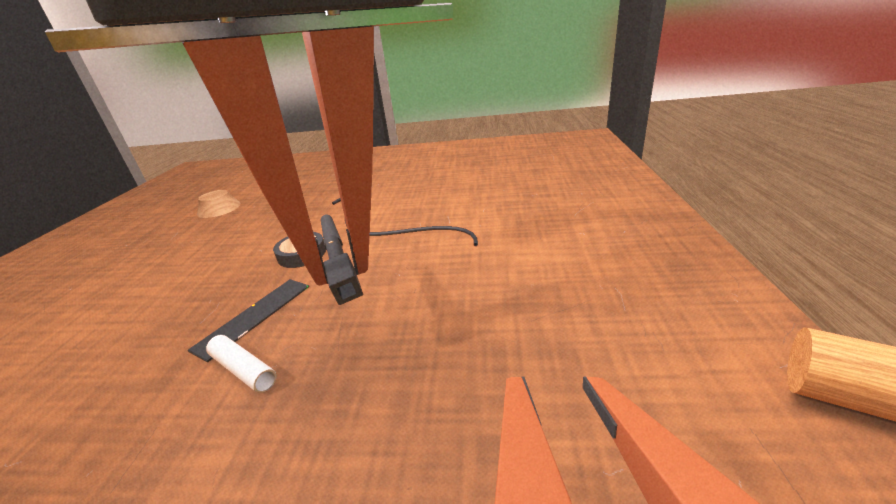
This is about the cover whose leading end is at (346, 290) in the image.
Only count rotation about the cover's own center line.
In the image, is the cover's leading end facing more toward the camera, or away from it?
Toward
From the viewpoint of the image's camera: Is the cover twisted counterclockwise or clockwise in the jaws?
Counterclockwise
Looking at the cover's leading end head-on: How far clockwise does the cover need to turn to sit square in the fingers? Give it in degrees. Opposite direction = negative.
+10
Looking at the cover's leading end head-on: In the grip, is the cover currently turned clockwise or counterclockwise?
Counterclockwise
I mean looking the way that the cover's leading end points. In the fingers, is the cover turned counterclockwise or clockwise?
Clockwise
